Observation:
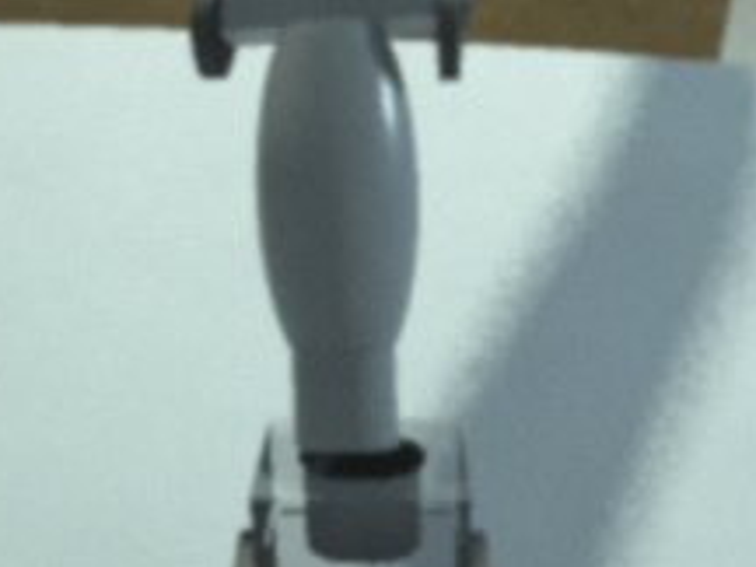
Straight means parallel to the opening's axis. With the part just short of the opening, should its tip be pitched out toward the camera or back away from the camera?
Back away from the camera
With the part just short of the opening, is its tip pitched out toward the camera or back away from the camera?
Out toward the camera
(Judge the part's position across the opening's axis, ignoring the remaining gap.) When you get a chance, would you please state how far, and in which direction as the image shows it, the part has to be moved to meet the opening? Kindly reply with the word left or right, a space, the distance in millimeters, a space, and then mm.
right 1.8 mm
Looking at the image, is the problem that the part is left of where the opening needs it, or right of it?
It's left of it.
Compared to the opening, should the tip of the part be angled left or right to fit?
Left.
